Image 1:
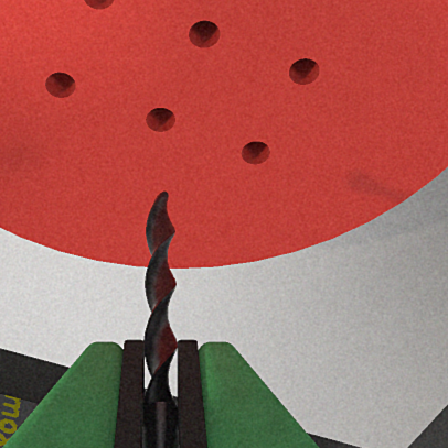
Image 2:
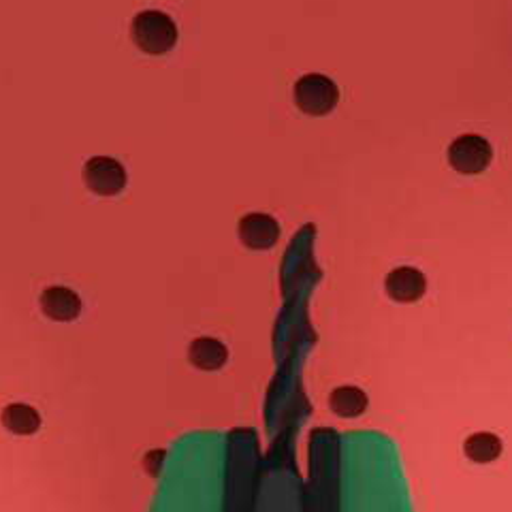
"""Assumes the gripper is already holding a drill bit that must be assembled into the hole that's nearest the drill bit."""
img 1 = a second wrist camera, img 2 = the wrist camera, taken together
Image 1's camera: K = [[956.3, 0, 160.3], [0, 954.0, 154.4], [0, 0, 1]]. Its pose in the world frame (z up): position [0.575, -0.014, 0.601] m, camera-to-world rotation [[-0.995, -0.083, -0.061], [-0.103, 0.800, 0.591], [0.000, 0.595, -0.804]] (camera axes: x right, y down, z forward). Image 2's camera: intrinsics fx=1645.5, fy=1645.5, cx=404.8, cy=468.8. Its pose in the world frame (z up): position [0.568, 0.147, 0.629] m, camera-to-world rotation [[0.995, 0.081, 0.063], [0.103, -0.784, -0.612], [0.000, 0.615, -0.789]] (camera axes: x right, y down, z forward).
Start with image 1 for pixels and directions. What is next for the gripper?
Move the drill bit 3 mm to the far side. Then guide it straight in.
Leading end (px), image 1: (160, 201)
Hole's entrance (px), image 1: (160, 119)
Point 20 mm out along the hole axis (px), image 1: (160, 197)
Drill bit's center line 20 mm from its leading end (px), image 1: (160, 303)
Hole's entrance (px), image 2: (315, 95)
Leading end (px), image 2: (304, 239)
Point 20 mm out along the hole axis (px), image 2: (306, 189)
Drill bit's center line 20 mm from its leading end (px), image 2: (293, 363)
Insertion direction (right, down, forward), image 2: [0.00, -0.61, 0.79]
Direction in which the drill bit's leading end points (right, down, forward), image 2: [0.00, -0.61, 0.79]
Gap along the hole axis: 24 mm
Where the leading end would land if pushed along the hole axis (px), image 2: (316, 119)
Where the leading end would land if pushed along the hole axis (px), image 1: (160, 105)
